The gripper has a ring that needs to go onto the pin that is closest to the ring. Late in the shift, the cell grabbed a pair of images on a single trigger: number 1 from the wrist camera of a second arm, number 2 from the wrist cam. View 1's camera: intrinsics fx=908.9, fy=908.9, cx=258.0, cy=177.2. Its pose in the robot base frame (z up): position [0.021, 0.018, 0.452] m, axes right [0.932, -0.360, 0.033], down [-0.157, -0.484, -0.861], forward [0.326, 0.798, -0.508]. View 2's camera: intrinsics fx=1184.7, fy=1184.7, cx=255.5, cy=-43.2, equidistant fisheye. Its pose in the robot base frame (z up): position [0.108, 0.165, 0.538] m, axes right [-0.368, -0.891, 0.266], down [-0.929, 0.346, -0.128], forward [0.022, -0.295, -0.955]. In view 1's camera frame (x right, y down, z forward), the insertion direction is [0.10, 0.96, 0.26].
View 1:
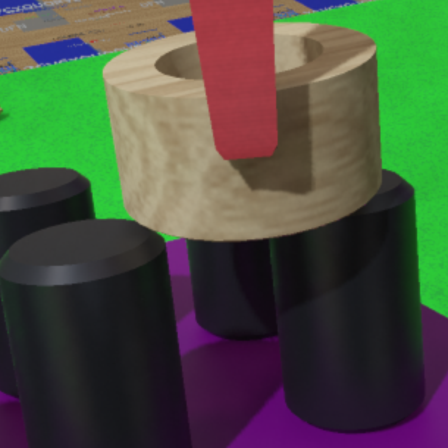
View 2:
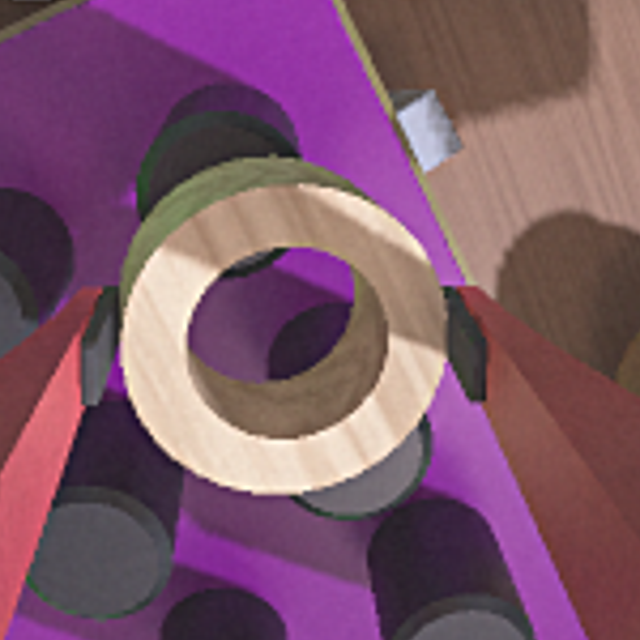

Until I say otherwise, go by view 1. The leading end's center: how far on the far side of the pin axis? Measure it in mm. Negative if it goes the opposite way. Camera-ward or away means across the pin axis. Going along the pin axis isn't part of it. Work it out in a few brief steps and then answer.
Leading end at [252, 184], pin at [338, 182]
Gap along the axis ≈ 2.7 mm
Pushed straight on, it lands at [254, 200]
Its miss has a component of 10.4 px nearer to the camera
Scale that way ≈ 1.69 px/mm
Offset = 10.4 / 1.69 = 6.2 mm
Answer: -6.2
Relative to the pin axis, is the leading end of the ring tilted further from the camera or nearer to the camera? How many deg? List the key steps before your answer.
Leading end at [252, 184]
10 mm back along its center line: [246, 124]
If it were straight, that would be at [246, 122]
The difference has a component of 1.7 px nearer to the camera
At about 1.32 px/mm, that's 1.7 / 1.32 = 1.3 mm
Its tail end leans asin(1.3 / 10) = 7° that way, so its leading end points further from the camera
Answer: Further, 7°
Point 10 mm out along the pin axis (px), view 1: [333, 123]
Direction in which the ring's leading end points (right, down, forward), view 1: [0.09, 0.92, 0.38]
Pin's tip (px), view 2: [221, 198]
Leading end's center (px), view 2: [265, 298]
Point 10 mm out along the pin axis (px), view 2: [219, 213]
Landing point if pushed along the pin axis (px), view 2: [265, 293]
